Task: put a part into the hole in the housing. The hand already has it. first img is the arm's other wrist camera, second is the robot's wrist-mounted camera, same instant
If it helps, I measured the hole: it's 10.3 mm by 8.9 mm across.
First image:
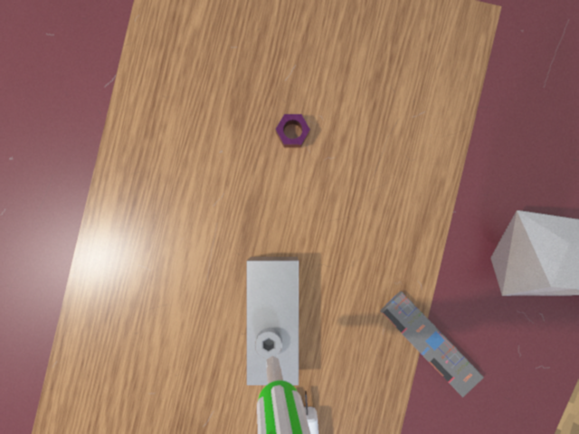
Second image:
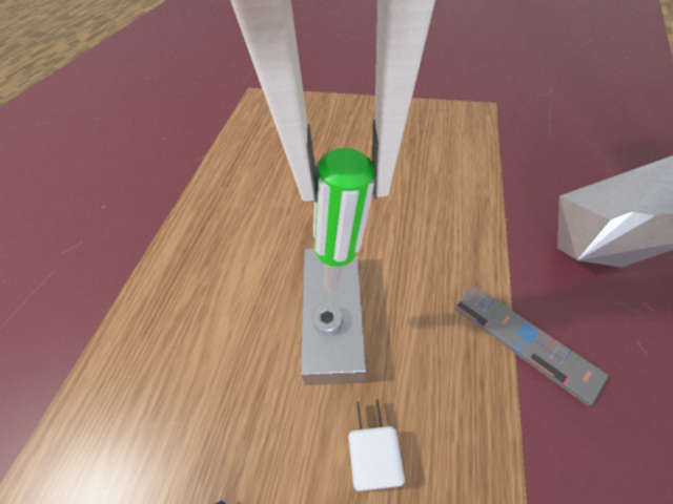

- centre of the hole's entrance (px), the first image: (268, 345)
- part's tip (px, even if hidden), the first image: (272, 362)
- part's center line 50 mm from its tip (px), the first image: (280, 410)
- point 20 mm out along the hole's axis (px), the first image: (266, 357)
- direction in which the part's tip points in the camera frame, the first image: [-0.13, -0.03, 0.99]
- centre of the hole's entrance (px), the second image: (327, 316)
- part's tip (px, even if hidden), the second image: (330, 287)
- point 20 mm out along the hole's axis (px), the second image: (324, 302)
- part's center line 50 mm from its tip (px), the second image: (337, 239)
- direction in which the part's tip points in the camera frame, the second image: [-0.07, 0.56, 0.82]
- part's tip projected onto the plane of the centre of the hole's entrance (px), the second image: (334, 312)
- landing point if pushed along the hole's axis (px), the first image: (274, 342)

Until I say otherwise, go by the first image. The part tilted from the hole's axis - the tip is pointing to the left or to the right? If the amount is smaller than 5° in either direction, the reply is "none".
left

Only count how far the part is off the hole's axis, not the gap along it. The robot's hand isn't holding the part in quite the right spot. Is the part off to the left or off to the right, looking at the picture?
It's off to the right.

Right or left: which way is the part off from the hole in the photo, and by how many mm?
Right, 5 mm

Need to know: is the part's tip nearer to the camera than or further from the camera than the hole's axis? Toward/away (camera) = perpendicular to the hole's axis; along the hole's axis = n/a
nearer
